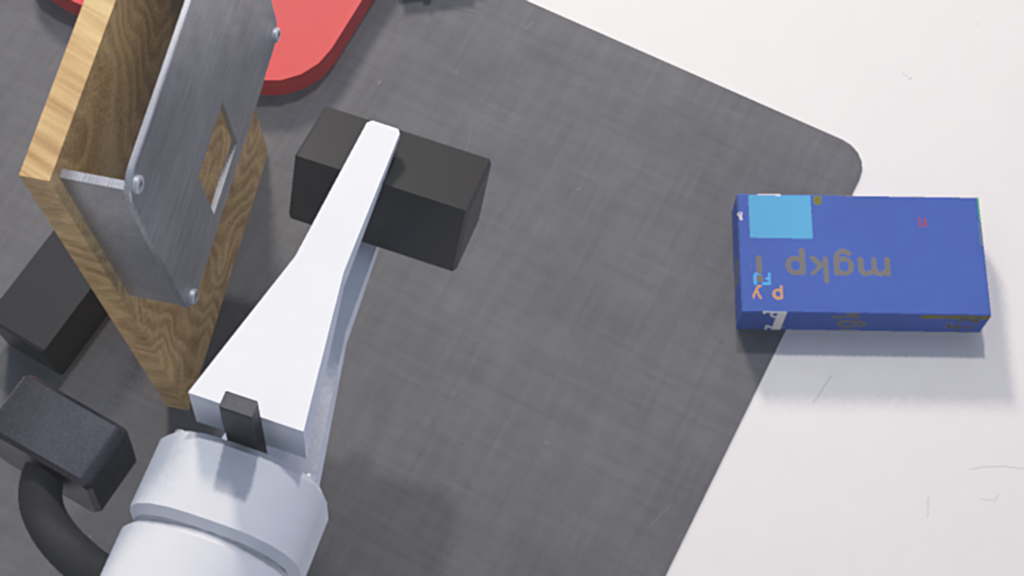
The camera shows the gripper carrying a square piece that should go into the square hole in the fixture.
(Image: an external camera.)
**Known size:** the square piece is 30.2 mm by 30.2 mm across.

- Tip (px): (306, 161)
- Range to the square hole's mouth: 58.5 cm
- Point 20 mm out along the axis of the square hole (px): (271, 168)

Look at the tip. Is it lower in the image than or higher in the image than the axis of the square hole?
Higher

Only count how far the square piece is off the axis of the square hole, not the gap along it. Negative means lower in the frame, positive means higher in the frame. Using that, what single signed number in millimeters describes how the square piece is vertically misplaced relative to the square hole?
+5.0 mm

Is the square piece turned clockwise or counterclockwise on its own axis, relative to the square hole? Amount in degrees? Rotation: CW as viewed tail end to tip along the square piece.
Clockwise, 24 degrees

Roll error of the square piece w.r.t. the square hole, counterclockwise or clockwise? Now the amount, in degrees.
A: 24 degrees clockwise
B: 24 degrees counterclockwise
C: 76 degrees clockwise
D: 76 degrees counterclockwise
A
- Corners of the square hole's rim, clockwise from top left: (222, 101), (236, 142), (214, 214), (198, 176)

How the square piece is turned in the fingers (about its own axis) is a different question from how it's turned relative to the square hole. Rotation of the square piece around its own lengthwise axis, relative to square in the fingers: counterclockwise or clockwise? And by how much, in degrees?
Clockwise, 20 degrees
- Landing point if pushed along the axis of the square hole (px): (222, 145)

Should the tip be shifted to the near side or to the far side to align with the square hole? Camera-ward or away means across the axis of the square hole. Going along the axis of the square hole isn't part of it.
Near side
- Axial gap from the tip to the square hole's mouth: 31.3 mm
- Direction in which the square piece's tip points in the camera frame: [-0.95, -0.31, 0.07]
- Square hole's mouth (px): (218, 158)
